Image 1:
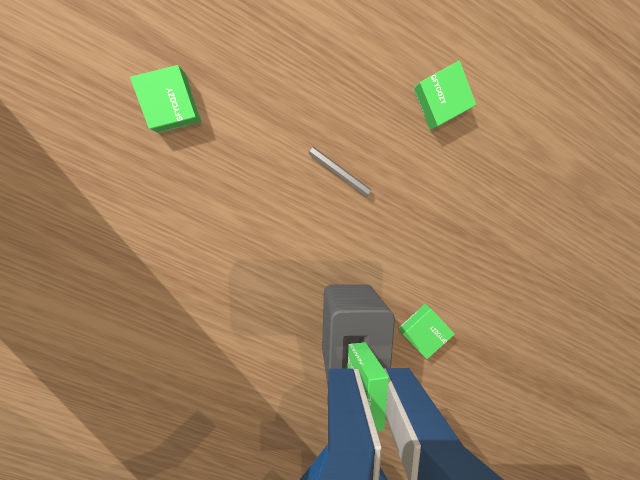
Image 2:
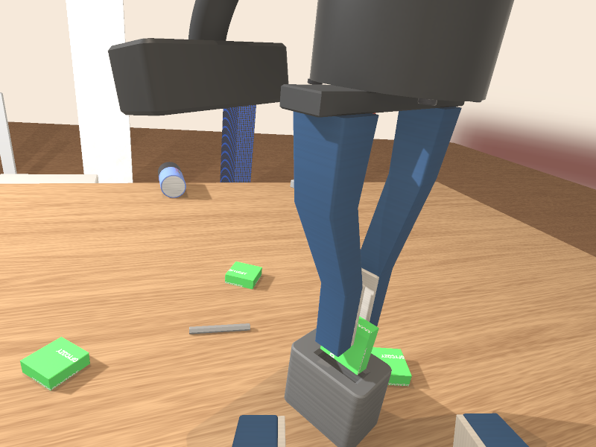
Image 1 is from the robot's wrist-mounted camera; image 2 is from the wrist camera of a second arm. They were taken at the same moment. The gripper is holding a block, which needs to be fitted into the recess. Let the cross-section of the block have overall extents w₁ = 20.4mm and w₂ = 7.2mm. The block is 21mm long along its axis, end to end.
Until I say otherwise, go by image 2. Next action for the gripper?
Swing the block's rear end 4° left and 6° towards the camera, pivoting on its leading end. Then slide it straight in.
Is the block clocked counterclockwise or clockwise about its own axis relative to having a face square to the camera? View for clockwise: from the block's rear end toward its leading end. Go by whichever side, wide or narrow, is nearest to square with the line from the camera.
Clockwise
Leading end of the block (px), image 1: (355, 365)
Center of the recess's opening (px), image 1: (355, 362)
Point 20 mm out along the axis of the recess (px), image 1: (367, 398)
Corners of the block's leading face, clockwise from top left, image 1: (348, 343), (365, 341), (362, 386), (346, 388)
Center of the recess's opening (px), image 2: (341, 361)
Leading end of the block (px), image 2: (342, 358)
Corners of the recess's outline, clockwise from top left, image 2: (318, 352), (328, 345), (366, 371), (356, 380)
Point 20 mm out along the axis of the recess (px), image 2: (349, 325)
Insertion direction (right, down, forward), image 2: [-0.12, 0.91, 0.39]
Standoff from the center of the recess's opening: 2 mm
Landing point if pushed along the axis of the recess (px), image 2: (341, 362)
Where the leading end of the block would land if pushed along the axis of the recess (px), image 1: (354, 362)
